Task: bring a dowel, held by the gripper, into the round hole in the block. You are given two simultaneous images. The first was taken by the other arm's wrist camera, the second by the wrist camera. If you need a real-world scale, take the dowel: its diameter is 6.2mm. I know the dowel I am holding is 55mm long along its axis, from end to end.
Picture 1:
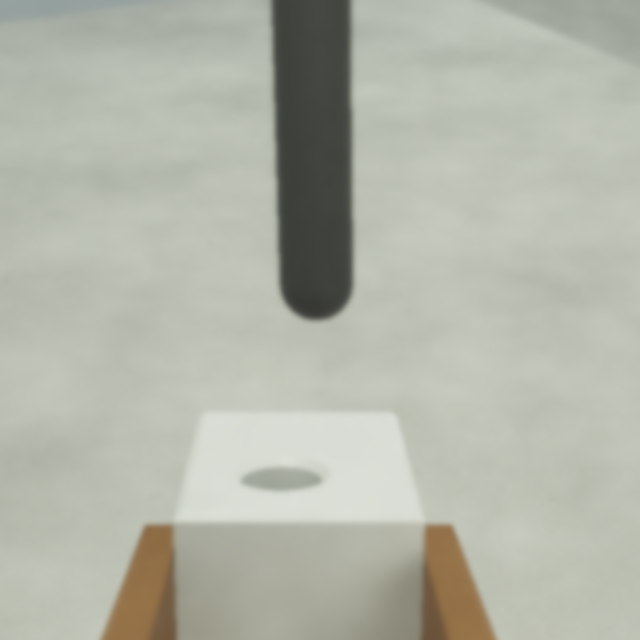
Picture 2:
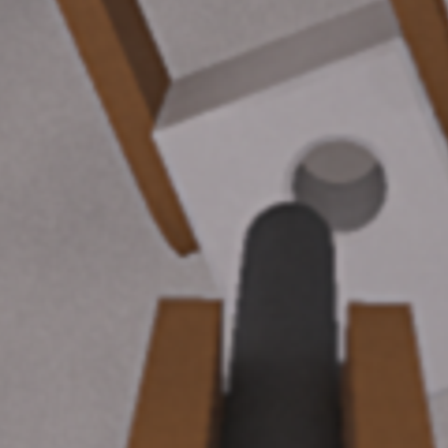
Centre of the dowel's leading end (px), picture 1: x=317, y=319
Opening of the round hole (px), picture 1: x=281, y=473
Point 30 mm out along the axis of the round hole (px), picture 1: x=280, y=122
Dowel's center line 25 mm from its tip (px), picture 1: x=311, y=3
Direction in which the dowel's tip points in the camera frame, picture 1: [0.02, 0.96, 0.29]
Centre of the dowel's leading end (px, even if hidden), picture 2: x=289, y=236
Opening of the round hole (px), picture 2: x=339, y=189
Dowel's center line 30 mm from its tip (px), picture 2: x=284, y=377
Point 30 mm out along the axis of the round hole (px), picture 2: x=340, y=319
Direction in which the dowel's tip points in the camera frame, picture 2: [0.00, -0.12, 0.99]
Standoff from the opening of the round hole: 14 mm
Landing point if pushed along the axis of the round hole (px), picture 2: x=293, y=182
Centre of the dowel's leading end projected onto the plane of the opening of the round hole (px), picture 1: x=316, y=480
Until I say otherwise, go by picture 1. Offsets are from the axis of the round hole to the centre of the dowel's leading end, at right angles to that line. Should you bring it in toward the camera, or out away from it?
Out away from it
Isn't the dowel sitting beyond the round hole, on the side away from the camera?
No
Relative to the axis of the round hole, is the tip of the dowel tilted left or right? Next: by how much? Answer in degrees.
Right, 1°
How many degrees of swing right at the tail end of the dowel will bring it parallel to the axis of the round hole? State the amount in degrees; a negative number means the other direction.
+1
